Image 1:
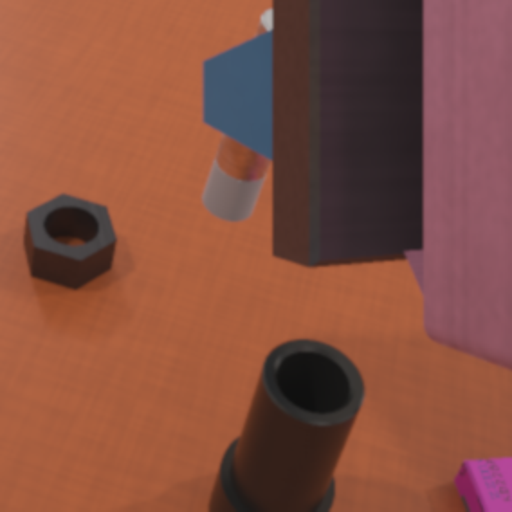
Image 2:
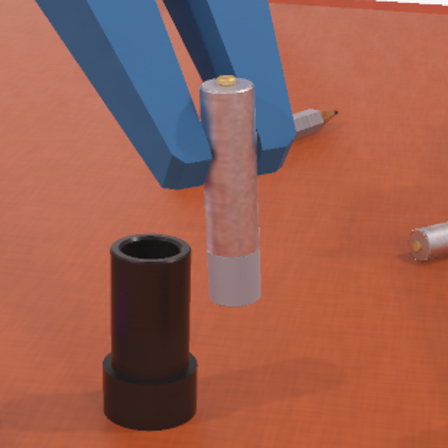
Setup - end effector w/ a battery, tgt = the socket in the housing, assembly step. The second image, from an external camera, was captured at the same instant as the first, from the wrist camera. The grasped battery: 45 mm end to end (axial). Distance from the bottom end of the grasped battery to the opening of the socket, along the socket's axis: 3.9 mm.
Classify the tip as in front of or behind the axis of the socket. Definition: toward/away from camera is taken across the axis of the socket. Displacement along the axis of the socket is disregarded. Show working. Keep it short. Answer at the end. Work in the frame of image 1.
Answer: Image 1: tip at (227, 204), socket at (314, 378)
Image 2: tip at (235, 297), socket at (150, 247)
Let g be the gap along the axis, d the offset away from image 1's camera, and s the offset to the right in image 1
s ≈ -24.8 mm
In image 1 it looks 25.0 mm out along the axis: 0.66 g + 0.75 d + 0.07 s = 25.0
In image 2 it looks -10.0 mm out along the axis: 0.93 g - 0.36 d + 0.08 s = -10.0
Solving: g = 3.9 mm, d = 32.2 mm
So: Behind
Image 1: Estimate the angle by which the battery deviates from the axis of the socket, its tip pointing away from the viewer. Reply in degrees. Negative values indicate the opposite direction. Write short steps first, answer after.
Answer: Tip at (227, 204)
10 mm back along its center line: (240, 166)
If it were straight, that would be at (237, 166)
The difference has a component of 0.8 px away from the viewer
At about 3.3 px/mm, that's 0.8 / 3.3 = 0.2 mm
Its back end leans asin(0.2 / 10) = 1° that way, so its tip points toward the viewer
So: -1
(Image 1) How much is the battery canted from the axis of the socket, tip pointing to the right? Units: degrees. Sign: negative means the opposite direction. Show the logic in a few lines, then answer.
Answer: Tip at (227, 204)
10 mm back along its center line: (240, 166)
If it were straight, that would be at (237, 166)
The difference has a component of 3.3 px to the right
At about 5.16 px/mm, that's 3.3 / 5.16 = 0.6 mm
Its back end leans asin(0.6 / 10) = 3° that way, so its tip points to the left
So: -3
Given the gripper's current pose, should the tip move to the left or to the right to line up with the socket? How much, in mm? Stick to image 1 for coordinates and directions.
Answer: Right, 24.8 mm
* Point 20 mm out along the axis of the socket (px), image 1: (342, 301)
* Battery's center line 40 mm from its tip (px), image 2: (227, 104)
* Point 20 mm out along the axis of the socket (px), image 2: (151, 163)
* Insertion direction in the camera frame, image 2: [-0.04, 0.91, 0.41]
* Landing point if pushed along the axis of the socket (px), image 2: (234, 314)
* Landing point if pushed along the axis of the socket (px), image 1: (223, 218)
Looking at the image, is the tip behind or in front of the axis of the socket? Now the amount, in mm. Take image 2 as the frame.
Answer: In front, 36.5 mm
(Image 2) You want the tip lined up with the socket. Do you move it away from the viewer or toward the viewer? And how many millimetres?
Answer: Away, 36.5 mm
